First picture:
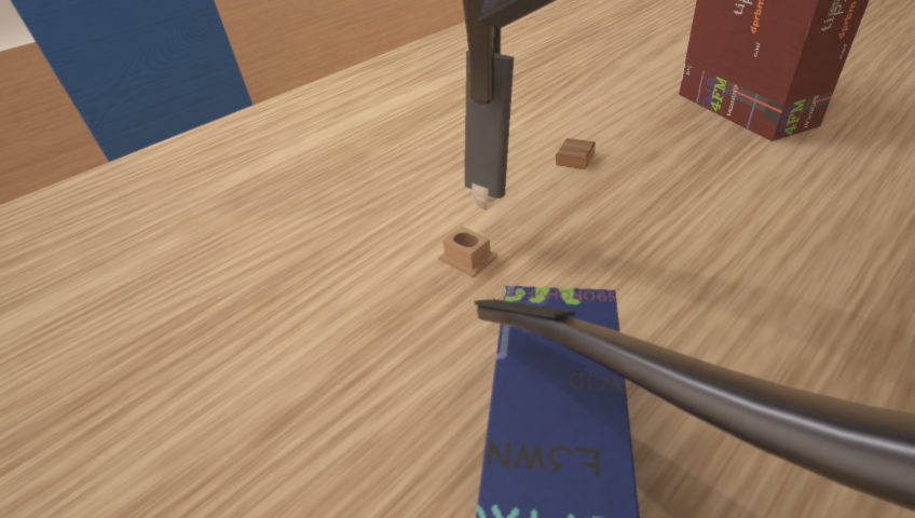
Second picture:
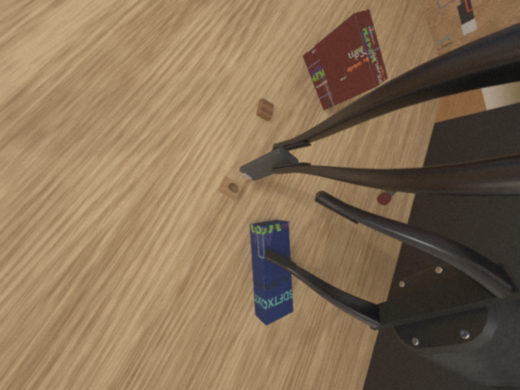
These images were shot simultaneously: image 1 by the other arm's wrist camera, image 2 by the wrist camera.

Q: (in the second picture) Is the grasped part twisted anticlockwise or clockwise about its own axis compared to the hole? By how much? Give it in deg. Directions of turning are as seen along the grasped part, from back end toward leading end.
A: 1.3 deg anticlockwise

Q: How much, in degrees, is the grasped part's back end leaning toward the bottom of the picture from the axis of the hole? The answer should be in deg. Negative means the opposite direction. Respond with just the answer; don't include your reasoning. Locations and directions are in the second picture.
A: -7.1

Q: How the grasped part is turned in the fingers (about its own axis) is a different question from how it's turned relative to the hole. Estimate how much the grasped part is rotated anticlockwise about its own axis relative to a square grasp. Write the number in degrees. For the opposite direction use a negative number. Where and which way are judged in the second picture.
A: -28.2

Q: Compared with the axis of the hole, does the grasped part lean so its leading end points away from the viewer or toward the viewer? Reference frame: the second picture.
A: toward

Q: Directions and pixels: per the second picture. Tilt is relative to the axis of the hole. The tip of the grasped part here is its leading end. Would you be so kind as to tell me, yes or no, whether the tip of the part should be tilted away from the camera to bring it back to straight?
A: Yes

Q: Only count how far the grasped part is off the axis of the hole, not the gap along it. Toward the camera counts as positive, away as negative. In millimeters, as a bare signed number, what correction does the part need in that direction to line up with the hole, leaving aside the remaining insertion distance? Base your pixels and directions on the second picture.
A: 7.3
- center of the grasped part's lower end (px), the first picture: [483, 207]
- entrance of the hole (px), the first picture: [465, 239]
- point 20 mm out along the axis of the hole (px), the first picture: [461, 197]
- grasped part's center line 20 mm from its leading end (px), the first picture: [485, 159]
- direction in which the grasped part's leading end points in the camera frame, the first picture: [-0.01, 0.83, 0.55]
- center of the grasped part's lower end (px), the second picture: [243, 175]
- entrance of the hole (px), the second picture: [233, 187]
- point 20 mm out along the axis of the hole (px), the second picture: [244, 187]
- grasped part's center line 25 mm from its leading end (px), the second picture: [260, 168]
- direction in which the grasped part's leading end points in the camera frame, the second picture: [-0.60, 0.14, 0.79]
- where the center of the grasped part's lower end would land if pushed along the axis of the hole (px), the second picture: [239, 176]
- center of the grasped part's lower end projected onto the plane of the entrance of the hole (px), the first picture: [485, 224]
